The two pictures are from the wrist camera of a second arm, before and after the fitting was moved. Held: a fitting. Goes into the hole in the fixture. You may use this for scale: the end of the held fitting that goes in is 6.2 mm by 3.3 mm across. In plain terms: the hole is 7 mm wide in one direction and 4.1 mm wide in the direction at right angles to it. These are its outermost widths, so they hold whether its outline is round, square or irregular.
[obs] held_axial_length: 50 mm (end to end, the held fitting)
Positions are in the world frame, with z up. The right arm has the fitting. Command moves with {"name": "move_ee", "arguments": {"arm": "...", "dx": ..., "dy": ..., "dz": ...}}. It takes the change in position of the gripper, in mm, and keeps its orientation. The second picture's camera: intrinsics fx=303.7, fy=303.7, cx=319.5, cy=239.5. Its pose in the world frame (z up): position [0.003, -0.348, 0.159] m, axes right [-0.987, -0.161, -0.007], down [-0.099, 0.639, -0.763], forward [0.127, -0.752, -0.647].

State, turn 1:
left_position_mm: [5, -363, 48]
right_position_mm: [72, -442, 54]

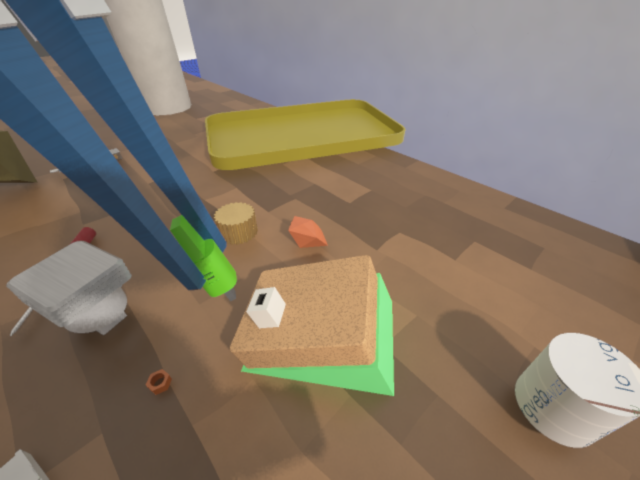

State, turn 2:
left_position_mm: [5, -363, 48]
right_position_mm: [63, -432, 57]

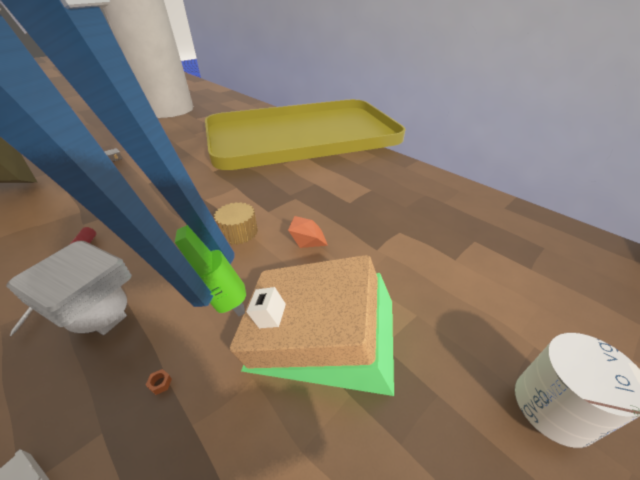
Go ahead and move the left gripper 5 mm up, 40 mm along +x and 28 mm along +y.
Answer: {"name": "move_ee", "arguments": {"arm": "left", "dx": 40, "dy": 28, "dz": 5}}

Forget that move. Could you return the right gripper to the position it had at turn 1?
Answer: {"name": "move_ee", "arguments": {"arm": "right", "dx": 9, "dy": -10, "dz": -3}}
